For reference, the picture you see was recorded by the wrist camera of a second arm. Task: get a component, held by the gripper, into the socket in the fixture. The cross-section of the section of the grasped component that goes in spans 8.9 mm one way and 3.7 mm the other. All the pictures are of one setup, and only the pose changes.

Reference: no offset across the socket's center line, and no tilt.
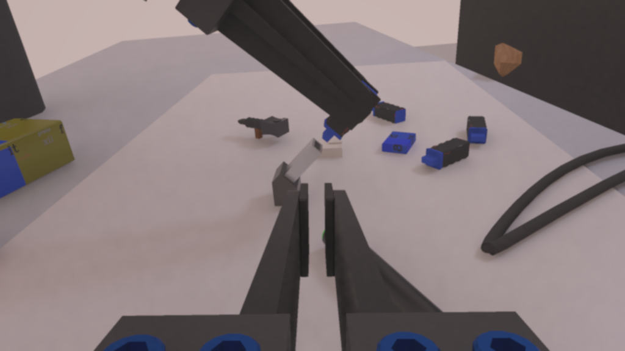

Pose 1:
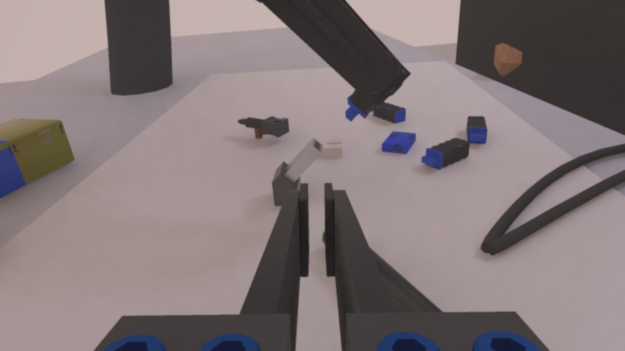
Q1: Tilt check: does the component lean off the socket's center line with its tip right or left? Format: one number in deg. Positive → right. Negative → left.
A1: 0
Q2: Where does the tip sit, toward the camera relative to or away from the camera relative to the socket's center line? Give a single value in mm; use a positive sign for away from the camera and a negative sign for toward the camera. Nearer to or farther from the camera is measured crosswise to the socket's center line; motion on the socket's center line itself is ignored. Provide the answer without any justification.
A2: -4.8
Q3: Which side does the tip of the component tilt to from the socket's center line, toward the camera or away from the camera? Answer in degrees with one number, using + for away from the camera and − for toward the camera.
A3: 0

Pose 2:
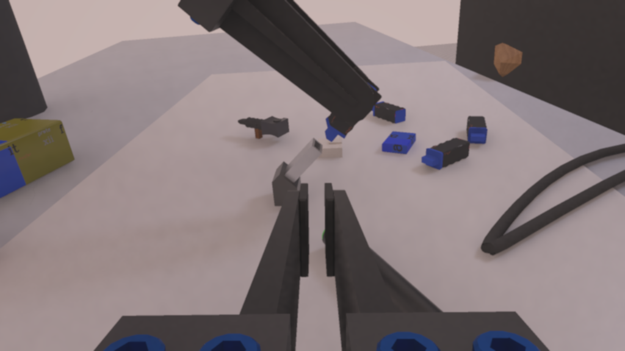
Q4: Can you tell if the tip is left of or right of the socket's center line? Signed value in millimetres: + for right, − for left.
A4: 0.9
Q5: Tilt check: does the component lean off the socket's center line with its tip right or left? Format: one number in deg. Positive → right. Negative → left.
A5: 4
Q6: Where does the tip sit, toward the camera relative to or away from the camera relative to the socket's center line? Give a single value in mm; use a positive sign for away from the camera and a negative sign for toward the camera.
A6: 2.5
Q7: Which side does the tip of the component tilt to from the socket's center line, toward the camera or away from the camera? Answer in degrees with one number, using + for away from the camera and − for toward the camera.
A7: 1

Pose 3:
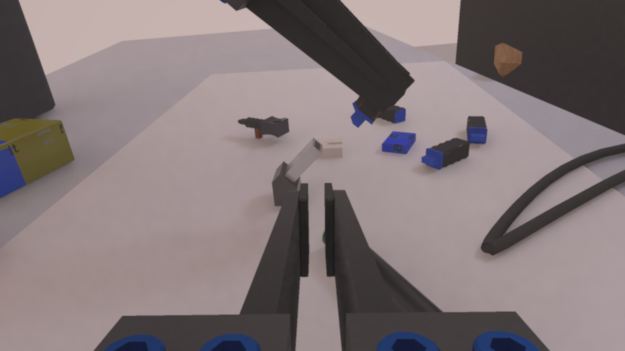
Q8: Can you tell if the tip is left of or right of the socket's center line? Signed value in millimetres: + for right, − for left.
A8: 5.5
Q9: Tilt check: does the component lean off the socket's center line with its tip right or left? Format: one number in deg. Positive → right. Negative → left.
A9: 1
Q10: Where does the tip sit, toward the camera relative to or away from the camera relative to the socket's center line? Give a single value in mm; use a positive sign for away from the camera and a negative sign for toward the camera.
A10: -2.2
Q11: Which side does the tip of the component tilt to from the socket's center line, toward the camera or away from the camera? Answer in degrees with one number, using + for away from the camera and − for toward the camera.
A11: 0

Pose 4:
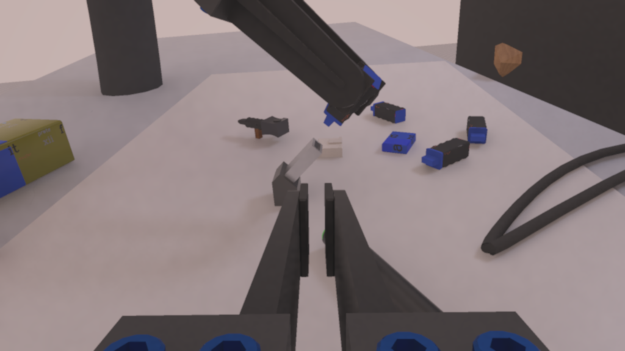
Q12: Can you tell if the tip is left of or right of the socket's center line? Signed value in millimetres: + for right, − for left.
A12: -5.0
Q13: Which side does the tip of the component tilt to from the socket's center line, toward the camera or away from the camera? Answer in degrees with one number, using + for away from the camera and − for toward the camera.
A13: 18
